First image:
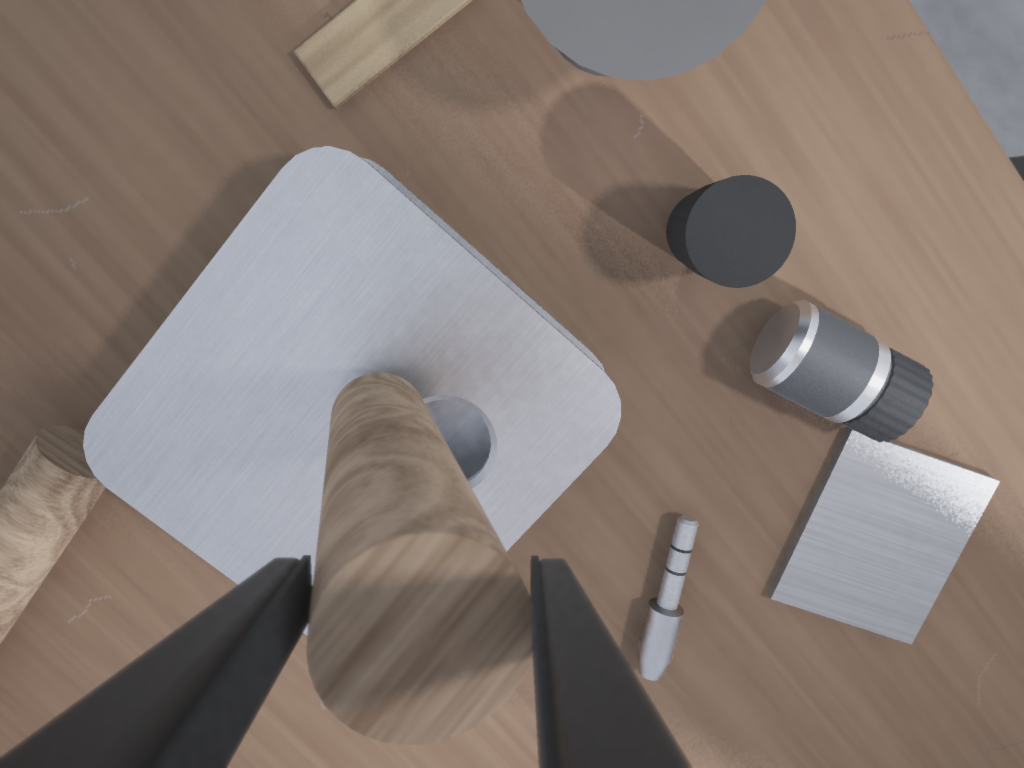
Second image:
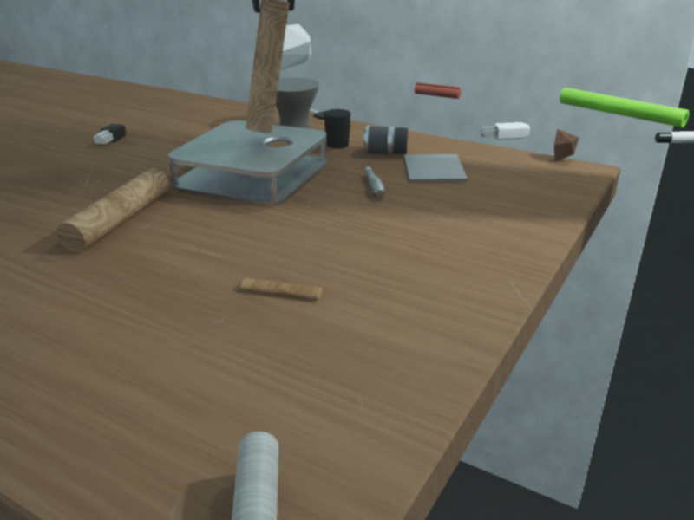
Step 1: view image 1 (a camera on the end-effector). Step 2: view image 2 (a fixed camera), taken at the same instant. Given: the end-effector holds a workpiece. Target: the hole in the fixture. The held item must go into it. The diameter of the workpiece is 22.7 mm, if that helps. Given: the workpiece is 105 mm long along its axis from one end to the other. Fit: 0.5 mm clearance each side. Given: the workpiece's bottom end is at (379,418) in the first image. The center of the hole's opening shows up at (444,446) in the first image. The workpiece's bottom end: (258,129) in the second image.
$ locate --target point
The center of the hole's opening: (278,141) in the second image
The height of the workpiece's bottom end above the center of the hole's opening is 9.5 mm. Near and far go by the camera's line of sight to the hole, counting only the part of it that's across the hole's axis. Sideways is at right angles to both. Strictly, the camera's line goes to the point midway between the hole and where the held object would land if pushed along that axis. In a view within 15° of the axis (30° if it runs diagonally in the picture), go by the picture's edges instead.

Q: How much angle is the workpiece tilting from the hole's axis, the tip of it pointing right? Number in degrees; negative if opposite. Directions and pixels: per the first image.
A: -10
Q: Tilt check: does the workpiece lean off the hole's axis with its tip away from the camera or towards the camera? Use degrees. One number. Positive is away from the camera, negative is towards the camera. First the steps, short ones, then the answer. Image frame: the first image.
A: Tip at (379,418)
50 mm back along its center line: (391,479)
If it were straight, that would be at (327,498)
The difference has a component of 39.5 px towards the camera
At about 5.37 px/mm, that's 39.5 / 5.37 = 7.4 mm
Its tail end leans asin(7.4 / 50) = 9° that way, so its tip points away from the camera
=> 9
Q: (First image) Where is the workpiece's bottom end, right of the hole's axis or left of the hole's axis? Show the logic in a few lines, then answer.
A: Tip at (379,418), hole at (444,446)
Gap along the axis ≈ 9.5 mm
Pushed straight in, it lands at (385,408)
Its miss has a component of 68.8 px left
Scale that way ≈ 3.93 px/mm
Offset = 68.8 / 3.93 = 17.5 mm
=> Left
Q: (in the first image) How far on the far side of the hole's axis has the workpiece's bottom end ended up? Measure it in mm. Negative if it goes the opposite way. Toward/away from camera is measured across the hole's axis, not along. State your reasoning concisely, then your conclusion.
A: The first image: tip at (379,418), hole at (444,446)
The second image: tip at (258,129), hole at (278,141)
Let g be the gap along the axis, d the offset away from the first image's camera, and s the offset to the right in the first image
s ≈ -17.5 mm
In the first image it looks -2.0 mm out along the axis: 0.32 g + 0.94 d + 0.14 s = -2.0
In the second image it looks 11.0 mm out along the axis: 0.95 g - 0.32 d - 0.07 s = 11.0
Solving: g = 9.4 mm, d = -2.7 mm
=> -2.7
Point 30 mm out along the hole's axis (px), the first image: (432,489)
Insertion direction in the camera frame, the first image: [0.00, -0.24, 0.97]
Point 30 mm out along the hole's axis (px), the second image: (276,107)
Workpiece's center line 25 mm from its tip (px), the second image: (262,100)
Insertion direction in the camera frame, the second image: [0.01, 0.87, 0.49]
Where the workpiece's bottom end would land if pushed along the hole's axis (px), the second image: (259,140)
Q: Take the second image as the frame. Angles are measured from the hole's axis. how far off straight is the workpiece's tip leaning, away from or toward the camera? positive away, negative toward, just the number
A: -6°
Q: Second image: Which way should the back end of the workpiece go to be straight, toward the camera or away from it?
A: Toward the camera, by 6°.
